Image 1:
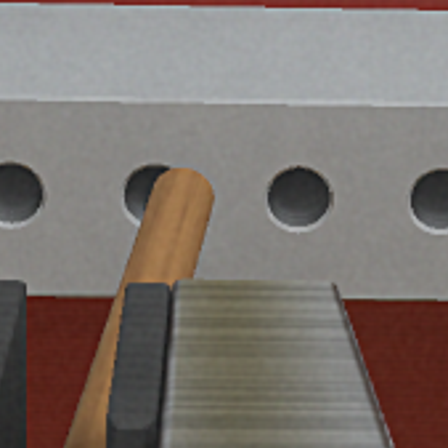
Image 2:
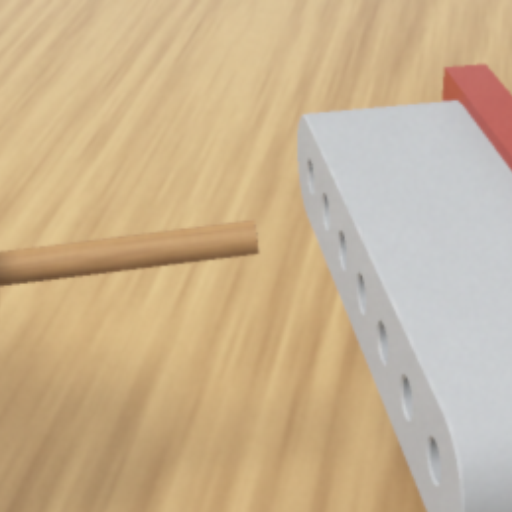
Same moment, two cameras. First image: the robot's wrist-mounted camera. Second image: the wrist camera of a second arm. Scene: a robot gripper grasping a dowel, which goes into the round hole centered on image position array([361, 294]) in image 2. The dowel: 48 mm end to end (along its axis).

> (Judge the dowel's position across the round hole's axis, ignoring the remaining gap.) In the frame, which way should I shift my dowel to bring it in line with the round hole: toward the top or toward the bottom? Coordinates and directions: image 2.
bottom

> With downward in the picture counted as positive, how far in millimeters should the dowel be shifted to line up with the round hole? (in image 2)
+8.7 mm

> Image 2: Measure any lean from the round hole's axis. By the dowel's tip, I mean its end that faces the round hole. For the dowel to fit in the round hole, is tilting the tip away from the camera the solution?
Yes

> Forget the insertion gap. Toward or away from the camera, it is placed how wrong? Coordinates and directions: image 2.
Too far away from the camera
